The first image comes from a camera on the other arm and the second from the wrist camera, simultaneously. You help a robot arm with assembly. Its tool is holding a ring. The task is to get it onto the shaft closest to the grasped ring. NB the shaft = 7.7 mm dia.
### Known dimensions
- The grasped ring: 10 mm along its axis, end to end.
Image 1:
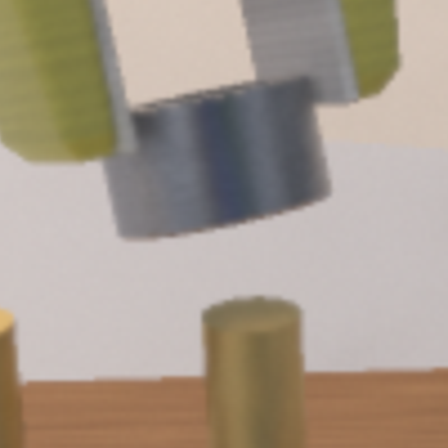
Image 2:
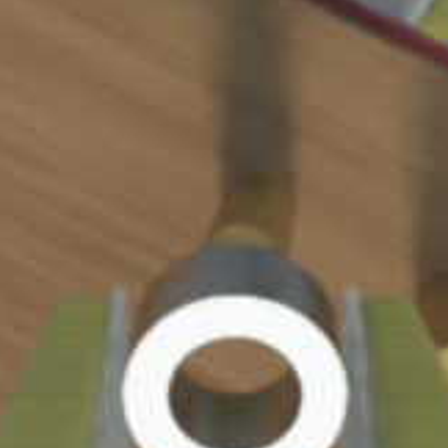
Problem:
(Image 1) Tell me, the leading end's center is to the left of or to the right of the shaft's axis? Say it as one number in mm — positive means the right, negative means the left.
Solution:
-1

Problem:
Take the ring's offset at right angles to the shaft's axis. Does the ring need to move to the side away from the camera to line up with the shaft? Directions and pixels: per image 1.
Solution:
No

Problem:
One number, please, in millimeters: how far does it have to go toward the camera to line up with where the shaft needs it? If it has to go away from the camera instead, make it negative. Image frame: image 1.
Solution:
+4 mm

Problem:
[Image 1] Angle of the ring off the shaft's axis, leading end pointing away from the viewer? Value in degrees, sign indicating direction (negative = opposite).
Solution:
-12

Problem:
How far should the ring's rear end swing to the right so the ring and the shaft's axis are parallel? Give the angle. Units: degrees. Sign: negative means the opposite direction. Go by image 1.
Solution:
+9

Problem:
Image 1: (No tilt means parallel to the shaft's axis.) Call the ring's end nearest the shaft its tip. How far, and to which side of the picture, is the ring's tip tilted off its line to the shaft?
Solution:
9° to the right
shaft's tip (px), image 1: (251, 314)
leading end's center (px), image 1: (226, 215)
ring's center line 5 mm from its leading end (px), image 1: (213, 152)
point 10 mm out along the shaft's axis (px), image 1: (245, 190)
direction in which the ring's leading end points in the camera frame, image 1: [0.19, 0.97, 0.14]
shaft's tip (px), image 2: (240, 269)
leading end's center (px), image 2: (235, 335)
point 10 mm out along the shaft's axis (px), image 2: (232, 297)
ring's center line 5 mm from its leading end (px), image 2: (235, 366)
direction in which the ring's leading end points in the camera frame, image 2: [0.00, -0.31, 0.95]
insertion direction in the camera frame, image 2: [0.07, -0.07, 1.00]
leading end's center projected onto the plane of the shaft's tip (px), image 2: (240, 314)
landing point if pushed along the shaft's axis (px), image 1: (231, 299)

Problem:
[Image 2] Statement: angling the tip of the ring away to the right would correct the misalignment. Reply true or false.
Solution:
true

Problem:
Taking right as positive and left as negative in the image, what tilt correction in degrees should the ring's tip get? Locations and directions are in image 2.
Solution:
4°

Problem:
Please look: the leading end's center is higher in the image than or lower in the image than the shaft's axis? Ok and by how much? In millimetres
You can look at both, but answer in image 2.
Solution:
lower, 4 mm

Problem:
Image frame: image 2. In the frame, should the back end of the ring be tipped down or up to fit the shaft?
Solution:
up
